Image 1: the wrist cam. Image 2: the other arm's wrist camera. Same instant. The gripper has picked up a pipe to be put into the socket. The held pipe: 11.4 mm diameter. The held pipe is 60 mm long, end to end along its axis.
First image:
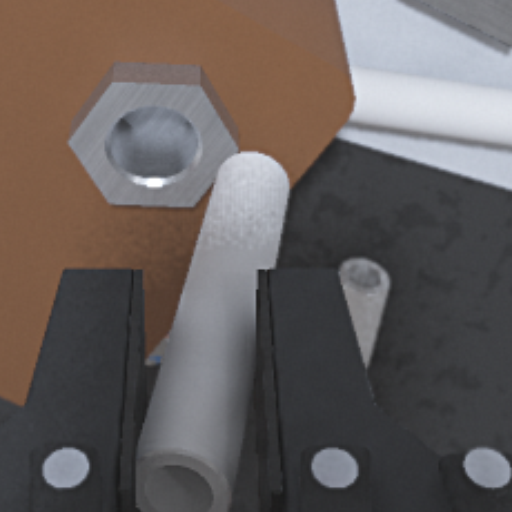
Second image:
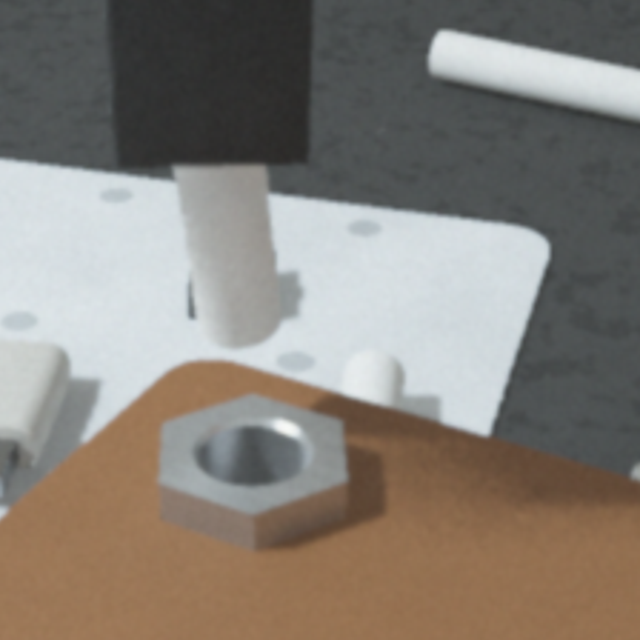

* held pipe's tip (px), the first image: [252, 184]
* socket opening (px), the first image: [153, 146]
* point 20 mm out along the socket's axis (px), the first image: [148, 228]
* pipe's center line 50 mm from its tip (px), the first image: [195, 423]
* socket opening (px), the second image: [252, 451]
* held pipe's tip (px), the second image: [240, 321]
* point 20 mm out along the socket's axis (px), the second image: [250, 319]
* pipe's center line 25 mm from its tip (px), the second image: [219, 168]
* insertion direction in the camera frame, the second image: [-0.01, 0.77, 0.63]
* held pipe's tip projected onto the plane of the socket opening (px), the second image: [241, 387]
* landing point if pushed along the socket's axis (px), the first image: [250, 143]
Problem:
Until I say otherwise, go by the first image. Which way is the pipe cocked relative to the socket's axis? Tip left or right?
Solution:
right
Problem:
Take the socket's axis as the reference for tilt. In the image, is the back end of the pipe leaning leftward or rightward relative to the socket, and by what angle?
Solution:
Leftward, 10°
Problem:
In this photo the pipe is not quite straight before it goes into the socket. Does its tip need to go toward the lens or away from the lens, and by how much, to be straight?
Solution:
Toward the lens, 5°
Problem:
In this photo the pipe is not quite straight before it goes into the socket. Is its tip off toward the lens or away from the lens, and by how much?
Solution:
Away from the lens, 5°
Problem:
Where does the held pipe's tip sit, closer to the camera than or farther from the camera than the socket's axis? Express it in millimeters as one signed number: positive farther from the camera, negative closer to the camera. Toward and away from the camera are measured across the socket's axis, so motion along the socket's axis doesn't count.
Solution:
-0.6
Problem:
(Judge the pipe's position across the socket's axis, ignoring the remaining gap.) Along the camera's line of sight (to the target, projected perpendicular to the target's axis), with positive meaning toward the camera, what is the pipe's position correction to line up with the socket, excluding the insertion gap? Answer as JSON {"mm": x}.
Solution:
{"mm": -0.6}
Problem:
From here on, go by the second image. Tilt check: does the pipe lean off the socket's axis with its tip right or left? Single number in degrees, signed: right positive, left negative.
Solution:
5
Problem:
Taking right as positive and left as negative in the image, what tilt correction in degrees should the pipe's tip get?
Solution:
-5°
